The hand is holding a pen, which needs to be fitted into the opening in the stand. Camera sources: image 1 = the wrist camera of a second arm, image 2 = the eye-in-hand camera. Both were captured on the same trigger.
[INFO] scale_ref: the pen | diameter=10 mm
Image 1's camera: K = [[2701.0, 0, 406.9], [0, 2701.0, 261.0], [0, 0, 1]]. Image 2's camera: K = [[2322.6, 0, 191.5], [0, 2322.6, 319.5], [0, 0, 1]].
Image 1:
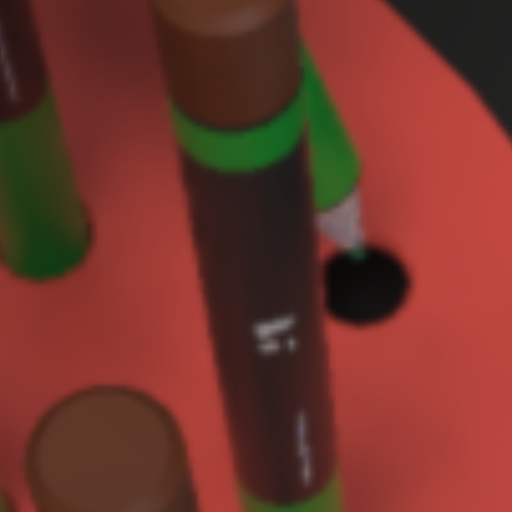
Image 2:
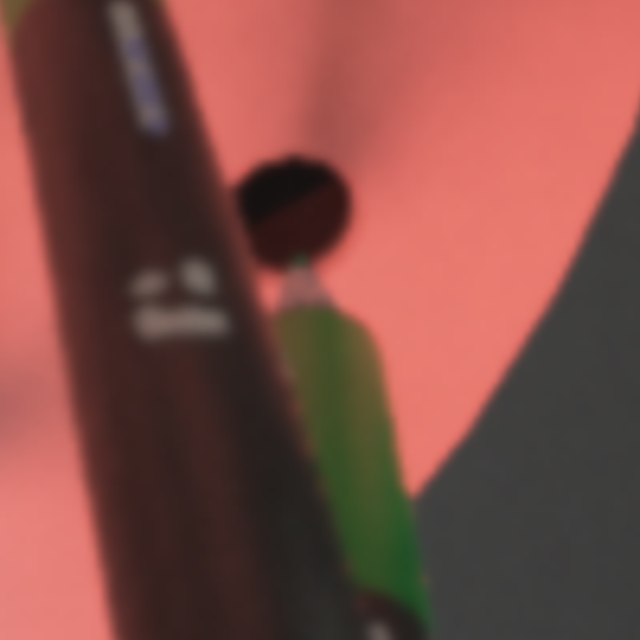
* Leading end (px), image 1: (358,255)
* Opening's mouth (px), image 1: (361,279)
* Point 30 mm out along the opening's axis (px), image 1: (352,140)
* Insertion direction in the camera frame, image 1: [0.01, 0.47, 0.88]
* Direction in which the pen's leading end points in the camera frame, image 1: [0.22, 0.45, 0.87]
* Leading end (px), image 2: (300,262)
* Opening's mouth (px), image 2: (289,219)
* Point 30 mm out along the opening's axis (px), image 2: (370,445)
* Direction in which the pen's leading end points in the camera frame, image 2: [0.00, -0.41, 0.91]
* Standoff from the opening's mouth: 6.2 mm
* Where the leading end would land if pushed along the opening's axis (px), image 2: (285,221)
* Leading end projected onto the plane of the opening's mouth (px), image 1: (360,282)
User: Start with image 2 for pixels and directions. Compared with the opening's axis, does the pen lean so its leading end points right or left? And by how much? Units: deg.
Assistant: Right, 5.1°
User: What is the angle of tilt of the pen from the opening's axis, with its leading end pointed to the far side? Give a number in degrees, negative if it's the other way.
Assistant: 10.8
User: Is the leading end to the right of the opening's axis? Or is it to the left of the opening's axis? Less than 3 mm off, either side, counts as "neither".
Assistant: neither
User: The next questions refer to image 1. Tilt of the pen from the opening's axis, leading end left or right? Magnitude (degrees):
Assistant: Right, 11.9°
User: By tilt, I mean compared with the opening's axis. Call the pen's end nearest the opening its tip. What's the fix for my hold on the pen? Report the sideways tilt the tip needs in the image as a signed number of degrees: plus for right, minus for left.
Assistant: -11.9°
